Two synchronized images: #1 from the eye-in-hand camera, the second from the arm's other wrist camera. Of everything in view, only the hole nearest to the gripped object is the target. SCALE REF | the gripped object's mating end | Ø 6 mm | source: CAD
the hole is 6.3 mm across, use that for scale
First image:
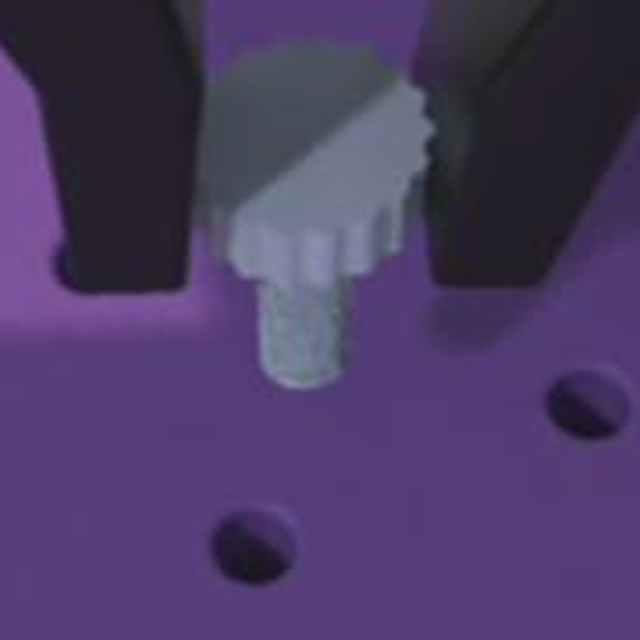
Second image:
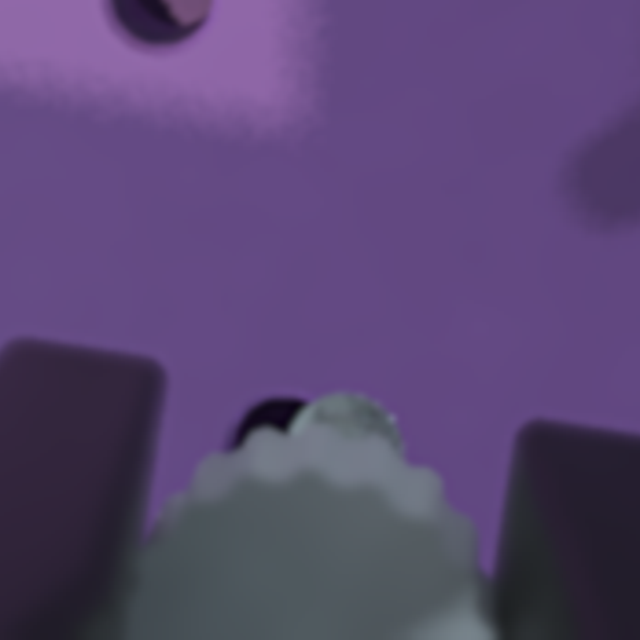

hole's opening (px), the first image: [255, 543]
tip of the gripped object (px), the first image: [303, 353]
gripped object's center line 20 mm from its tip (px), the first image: [305, 169]
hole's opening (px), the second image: [284, 451]
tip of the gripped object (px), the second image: [346, 449]
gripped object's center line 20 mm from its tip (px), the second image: [310, 625]
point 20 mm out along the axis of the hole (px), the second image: [275, 599]
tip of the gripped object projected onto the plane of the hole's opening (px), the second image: [342, 355]
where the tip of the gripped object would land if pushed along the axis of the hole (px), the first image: [285, 470]
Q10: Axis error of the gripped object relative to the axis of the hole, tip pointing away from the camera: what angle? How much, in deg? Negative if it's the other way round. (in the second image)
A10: 1
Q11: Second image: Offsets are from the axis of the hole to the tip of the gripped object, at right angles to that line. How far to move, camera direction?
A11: 5.7 mm away from the camera.
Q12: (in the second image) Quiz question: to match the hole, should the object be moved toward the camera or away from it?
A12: Away from it
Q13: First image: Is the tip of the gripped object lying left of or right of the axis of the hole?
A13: right
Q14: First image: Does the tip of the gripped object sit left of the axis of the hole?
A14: no
